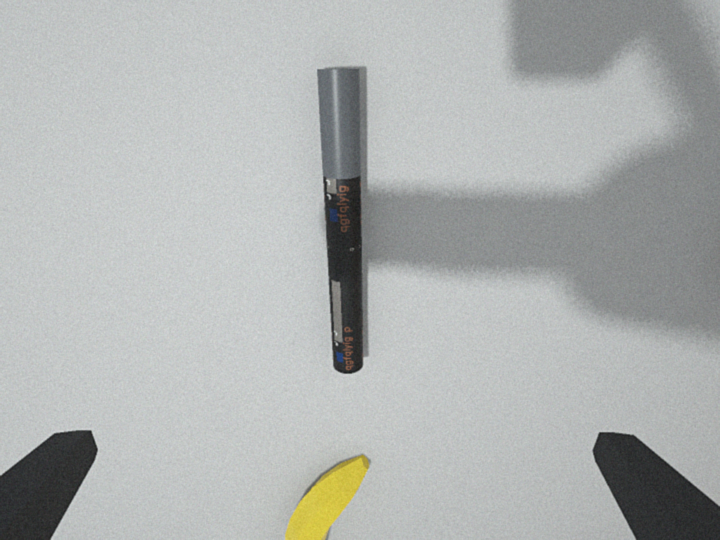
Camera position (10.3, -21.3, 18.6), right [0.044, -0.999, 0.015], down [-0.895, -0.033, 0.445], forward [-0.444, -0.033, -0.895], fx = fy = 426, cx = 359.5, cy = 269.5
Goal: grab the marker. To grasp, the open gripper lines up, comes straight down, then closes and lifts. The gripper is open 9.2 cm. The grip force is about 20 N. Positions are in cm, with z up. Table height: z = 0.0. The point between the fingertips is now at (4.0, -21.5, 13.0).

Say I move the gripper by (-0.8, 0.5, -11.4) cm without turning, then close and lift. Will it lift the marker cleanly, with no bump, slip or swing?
No
